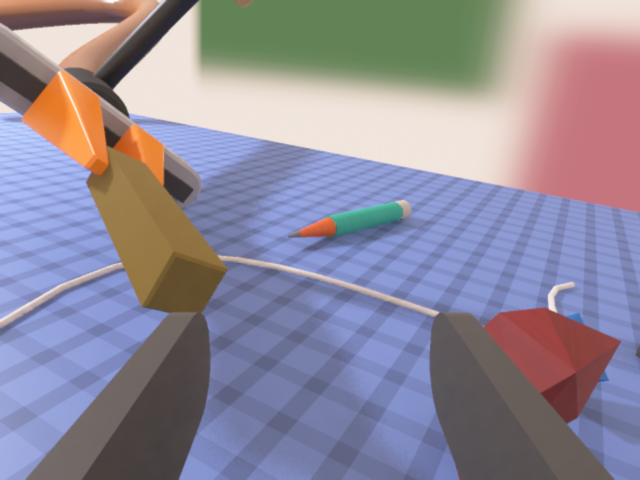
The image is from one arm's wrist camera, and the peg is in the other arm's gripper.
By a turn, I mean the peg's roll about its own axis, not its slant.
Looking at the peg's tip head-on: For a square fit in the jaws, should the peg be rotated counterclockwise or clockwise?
Clockwise

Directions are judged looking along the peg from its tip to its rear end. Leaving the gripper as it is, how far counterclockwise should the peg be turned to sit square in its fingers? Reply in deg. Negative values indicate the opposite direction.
-10

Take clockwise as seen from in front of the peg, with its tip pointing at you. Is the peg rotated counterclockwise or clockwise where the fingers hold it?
Counterclockwise

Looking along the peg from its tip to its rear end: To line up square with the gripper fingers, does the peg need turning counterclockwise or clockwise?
Clockwise
